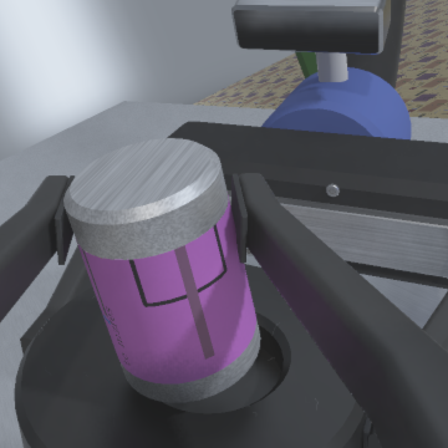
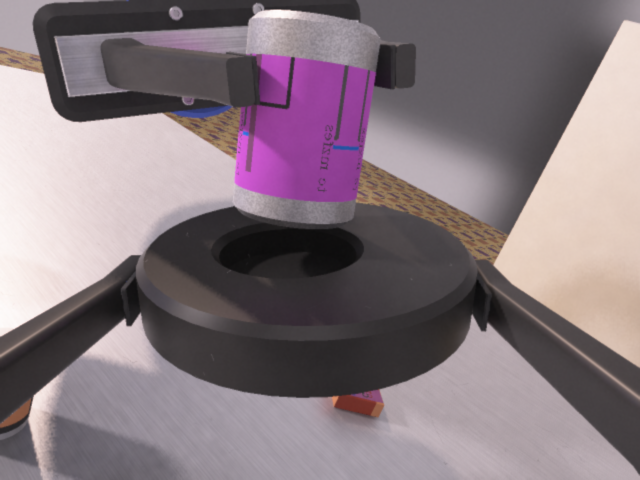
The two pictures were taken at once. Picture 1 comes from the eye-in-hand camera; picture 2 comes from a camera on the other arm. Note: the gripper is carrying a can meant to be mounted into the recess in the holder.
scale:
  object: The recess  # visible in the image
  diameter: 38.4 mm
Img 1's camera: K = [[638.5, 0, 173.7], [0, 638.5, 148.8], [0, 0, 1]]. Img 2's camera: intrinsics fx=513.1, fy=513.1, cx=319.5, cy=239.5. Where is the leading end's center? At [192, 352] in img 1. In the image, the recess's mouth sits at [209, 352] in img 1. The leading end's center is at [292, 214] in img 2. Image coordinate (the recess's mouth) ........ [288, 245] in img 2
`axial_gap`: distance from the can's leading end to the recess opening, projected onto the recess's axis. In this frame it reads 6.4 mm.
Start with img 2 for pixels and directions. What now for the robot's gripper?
Tilt the can's tail end 7 degrees left and 6 degrees closer to the camera, pivoting on its leading end. Move the can 1 mm left and 8 mm closer to the camera. Then guide it straight in.
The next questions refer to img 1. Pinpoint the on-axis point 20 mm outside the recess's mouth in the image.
[205, 288]
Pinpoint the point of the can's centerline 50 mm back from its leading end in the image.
[141, 180]
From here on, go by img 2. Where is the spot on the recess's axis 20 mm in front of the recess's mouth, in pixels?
[287, 176]
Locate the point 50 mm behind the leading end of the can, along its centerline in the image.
[315, 32]
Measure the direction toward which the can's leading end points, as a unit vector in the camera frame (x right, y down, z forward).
[-0.13, 0.96, 0.26]
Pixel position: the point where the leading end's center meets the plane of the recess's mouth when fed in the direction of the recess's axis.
[293, 235]
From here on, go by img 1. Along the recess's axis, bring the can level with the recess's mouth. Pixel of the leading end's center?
[193, 372]
